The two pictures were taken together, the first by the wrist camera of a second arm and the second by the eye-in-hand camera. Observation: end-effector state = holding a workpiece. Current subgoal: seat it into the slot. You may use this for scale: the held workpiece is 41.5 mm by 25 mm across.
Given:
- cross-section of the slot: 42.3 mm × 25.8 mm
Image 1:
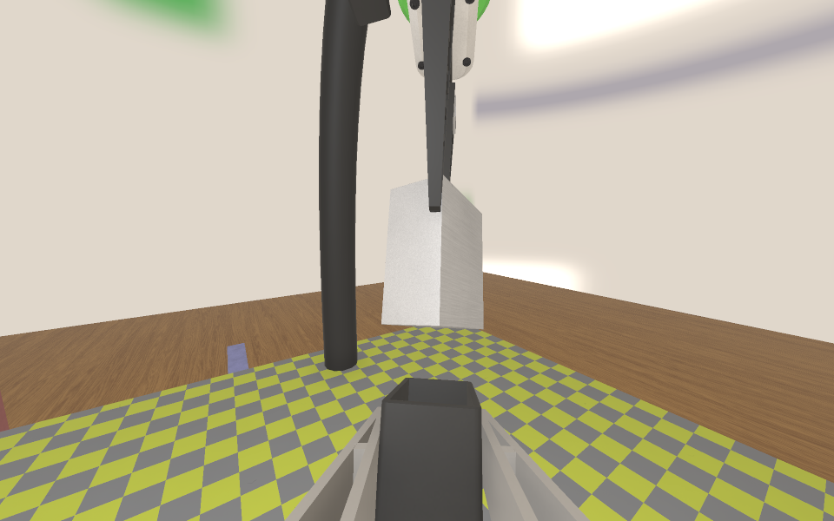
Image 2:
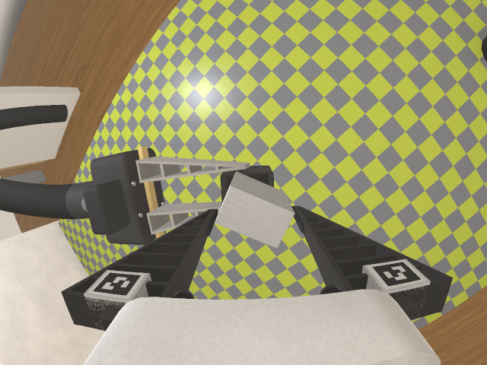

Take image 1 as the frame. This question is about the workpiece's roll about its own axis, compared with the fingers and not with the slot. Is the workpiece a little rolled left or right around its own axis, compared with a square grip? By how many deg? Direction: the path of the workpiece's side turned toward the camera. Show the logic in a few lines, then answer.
Across its leading end, its midline runs from [411, 326] to [464, 327]
Square in the fingers, that would run from [407, 325] to [467, 328]
So it's rolled about 26° left
=> 26 degrees left

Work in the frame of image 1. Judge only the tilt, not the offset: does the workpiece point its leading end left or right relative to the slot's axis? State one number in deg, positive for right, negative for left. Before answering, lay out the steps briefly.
Leading end at [436, 327]
30 mm back along its center line: [438, 256]
If it were straight, that would be at [438, 256]
The difference has a component of 0.0 px left
At about 2.29 px/mm, that's 0.0 / 2.29 = 0.0 mm
Its back end leans asin(0.0 / 30) = 0° that way
=> 0

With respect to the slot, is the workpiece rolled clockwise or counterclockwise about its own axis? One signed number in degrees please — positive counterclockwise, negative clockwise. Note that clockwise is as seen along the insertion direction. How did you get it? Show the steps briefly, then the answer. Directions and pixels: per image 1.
Across its leading end, its midline runs from [411, 326] to [464, 327]
Matched to the slot, that would run from [407, 325] to [467, 328]
So it's rolled about 26° clockwise
=> -26

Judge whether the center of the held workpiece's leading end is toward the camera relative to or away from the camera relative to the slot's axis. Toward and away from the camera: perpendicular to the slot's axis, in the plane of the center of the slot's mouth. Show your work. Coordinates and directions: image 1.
Image 1: leading end at [436, 327], slot at [434, 389]
Image 2: leading end at [253, 195], slot at [247, 189]
Let g be the gap along the axis, d the offset away from image 1's camera, and s the offset to the right in image 1
s ≈ 0.2 mm
In image 1 it looks 23.5 mm out along the axis: 0.98 g + 0.18 d = 23.5
In image 2 it looks 5.3 mm across the axis (right is positive): 0.99 d + 0.16 s = 5.3
Solving: g = 23.0 mm, d = 5.3 mm
=> away

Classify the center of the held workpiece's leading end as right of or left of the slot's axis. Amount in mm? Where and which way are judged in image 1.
0.2 mm right

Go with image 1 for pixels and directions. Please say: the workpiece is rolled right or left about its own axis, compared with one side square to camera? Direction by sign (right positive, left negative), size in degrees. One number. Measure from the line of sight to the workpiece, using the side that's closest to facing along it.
-29
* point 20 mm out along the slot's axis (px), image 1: [436, 334]
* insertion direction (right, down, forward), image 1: [-0.04, 0.97, -0.24]
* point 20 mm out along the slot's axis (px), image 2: [247, 195]
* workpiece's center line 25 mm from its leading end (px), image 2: [254, 204]
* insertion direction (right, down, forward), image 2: [0.01, -0.18, 0.98]
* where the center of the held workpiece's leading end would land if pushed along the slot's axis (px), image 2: [253, 189]
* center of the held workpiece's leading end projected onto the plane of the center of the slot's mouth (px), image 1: [435, 386]

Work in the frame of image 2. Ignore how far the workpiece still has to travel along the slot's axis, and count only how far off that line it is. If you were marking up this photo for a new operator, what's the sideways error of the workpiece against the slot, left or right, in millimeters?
Right, 5.4 mm

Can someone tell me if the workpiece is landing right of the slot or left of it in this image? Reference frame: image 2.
It's landing right of it.
